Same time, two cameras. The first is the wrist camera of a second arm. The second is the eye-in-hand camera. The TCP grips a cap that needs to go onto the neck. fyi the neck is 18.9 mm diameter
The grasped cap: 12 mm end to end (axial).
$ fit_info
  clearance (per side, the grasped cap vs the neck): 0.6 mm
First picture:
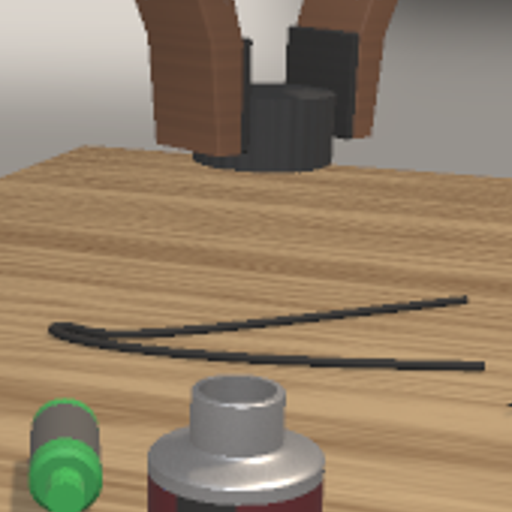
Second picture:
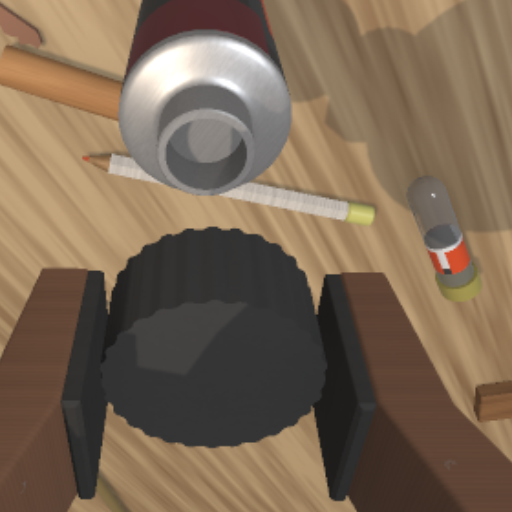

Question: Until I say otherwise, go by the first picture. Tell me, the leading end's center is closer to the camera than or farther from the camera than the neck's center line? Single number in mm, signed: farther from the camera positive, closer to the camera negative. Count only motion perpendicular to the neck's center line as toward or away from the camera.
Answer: -3
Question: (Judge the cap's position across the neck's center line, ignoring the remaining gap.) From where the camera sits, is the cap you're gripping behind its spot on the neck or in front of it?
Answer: In front
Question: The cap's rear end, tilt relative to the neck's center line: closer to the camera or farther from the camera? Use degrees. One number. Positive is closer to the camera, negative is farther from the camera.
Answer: 0.0
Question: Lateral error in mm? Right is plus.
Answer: 3 mm
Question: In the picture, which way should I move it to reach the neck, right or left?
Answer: left
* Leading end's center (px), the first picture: x=262, y=160
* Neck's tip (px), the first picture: x=238, y=389
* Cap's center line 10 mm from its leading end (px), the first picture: x=264, y=103
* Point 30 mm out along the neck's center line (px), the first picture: x=242, y=238
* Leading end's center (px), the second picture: x=211, y=306
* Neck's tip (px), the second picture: x=206, y=155
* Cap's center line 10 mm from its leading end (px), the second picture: x=212, y=367
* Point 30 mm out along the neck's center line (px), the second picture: x=208, y=256
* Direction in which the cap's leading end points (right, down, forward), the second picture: [-0.01, -0.61, 0.79]
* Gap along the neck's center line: 45 mm
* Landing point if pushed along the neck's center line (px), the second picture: x=206, y=135
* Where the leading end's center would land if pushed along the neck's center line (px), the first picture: x=253, y=394
